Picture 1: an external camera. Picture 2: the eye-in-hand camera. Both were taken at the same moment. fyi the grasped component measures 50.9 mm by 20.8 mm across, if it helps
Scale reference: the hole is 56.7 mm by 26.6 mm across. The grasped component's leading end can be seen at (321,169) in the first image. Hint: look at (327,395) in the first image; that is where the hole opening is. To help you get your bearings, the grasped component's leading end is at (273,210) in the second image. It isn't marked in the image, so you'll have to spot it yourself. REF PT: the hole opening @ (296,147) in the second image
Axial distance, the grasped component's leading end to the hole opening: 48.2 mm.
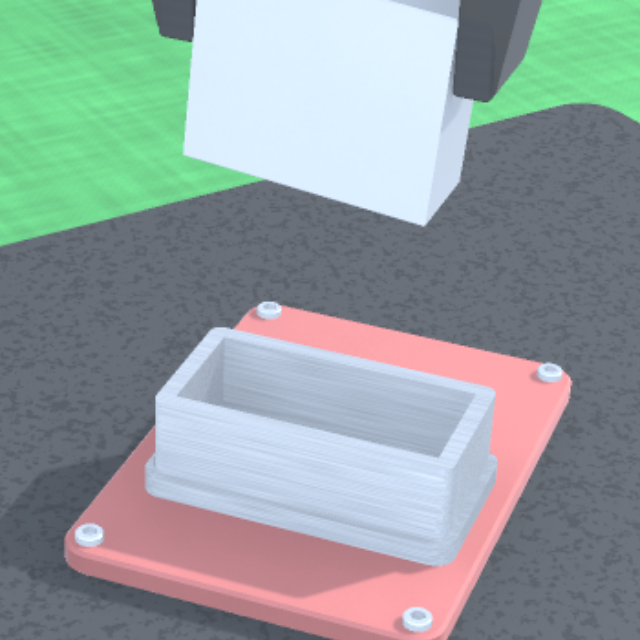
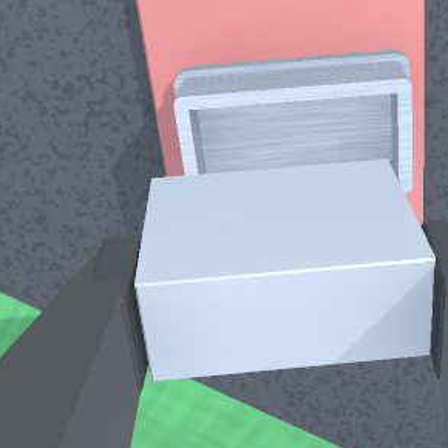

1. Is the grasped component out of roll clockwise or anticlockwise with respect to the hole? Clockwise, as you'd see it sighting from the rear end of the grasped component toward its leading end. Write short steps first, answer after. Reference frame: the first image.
Across its leading end, its midline runs from (204,135) to (442,205)
Matched to the hole, that would run from (203,136) to (443,203)
So it's rolled about 2° clockwise
Answer: clockwise

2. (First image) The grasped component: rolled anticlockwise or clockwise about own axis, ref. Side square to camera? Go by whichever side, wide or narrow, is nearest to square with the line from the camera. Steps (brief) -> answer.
Across its leading end, its midline runs from (204,135) to (442,205)
Square to the camera, that would run from (194,152) to (449,186)
So it's rolled about 18° clockwise
Answer: clockwise

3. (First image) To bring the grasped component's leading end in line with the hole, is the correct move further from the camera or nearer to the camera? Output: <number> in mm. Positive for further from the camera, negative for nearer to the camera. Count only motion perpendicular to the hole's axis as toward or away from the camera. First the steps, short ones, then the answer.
The first image: leading end at (321,169), hole at (327,395)
The second image: leading end at (273,210), hole at (296,147)
Let g be the gap along the axis, d the offset away from the first image's camera, and s the offset to the right in the first image
s ≈ -3.7 mm
In the first image it looks 44.4 mm out along the axis: 0.85 g + 0.52 d = 44.4
In the second image it looks 13.7 mm out along the axis: 0.37 g - 0.87 d - 0.32 s = 13.7
Solving: g = 48.4 mm, d = 6.2 mm
Answer: -6.2

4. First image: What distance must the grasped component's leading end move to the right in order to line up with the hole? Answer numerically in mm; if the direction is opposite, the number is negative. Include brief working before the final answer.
Leading end at (321,169), hole at (327,395)
Gap along the axis ≈ 48.2 mm
Pushed straight in, it lands at (310,378)
Its miss has a component of 17.8 px to the left
Scale that way ≈ 4.79 px/mm
Offset = 17.8 / 4.79 = 3.7 mm
Answer: 3.7

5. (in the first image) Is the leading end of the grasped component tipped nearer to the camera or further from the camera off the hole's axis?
further

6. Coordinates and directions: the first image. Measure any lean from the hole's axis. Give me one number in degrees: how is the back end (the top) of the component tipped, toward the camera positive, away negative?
+2°

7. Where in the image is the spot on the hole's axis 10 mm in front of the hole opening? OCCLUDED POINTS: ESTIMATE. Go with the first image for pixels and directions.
(329,353)

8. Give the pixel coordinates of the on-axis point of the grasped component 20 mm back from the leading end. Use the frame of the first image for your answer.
(333,77)

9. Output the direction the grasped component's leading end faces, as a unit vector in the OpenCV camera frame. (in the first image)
[-0.12, 0.81, 0.57]

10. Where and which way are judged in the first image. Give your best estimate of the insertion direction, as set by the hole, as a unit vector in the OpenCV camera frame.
[-0.05, 0.84, 0.54]

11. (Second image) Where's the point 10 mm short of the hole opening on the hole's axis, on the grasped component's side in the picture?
(297,161)

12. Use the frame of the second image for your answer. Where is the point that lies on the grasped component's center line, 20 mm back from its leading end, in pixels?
(280,256)

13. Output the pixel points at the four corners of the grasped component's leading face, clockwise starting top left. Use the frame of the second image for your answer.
(151,177), (387,158), (386,241), (164,260)

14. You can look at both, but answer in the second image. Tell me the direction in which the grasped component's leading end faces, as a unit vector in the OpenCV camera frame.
[-0.09, -0.50, 0.86]

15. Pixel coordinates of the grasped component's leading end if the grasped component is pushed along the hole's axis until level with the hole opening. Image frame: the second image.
(275,132)

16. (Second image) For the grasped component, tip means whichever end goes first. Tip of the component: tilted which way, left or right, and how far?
4° to the left

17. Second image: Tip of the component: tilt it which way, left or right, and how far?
4° to the right

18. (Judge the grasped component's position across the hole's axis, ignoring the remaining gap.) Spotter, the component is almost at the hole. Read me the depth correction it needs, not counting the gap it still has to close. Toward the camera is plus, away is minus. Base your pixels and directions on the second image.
-4.5 mm

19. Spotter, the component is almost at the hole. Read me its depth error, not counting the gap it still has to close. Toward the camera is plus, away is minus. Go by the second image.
+4.5 mm
